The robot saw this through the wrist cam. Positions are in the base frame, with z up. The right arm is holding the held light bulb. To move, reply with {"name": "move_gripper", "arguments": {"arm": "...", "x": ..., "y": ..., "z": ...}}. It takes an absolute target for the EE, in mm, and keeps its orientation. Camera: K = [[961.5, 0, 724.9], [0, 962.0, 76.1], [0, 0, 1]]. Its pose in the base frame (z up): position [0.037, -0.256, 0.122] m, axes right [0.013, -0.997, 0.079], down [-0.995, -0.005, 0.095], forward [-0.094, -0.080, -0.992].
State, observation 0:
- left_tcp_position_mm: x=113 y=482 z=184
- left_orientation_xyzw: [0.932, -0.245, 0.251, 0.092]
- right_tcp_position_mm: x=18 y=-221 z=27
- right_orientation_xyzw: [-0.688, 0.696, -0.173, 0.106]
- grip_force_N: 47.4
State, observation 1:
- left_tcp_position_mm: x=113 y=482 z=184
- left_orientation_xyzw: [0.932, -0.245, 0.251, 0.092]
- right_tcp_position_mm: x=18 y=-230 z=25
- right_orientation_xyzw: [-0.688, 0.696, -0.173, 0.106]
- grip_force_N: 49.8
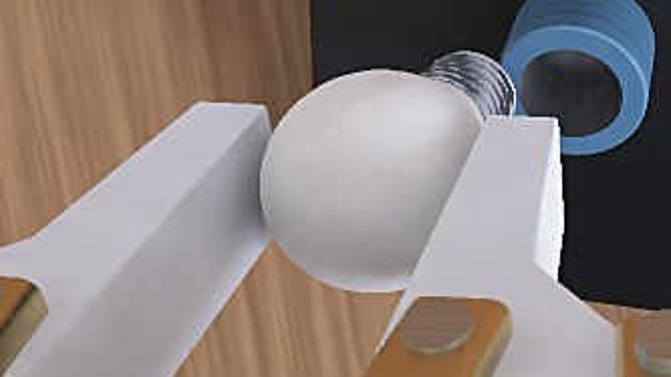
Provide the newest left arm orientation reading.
[0.932, -0.245, 0.251, 0.092]

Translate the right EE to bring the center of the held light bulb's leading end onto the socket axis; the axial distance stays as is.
{"name": "move_gripper", "arguments": {"arm": "right", "x": 17, "y": -242, "z": 26}}

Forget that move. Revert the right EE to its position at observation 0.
{"name": "move_gripper", "arguments": {"arm": "right", "x": 18, "y": -221, "z": 27}}

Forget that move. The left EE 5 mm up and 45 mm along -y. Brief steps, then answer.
Now at x=113 y=482 z=184
Move by x=0 y=-45 z=5
x: 113 + 0 = 113
y: 482 - 45 = 437
z: 184 + 5 = 189
Final answer: {"name": "move_gripper", "arguments": {"arm": "left", "x": 113, "y": 437, "z": 189}}
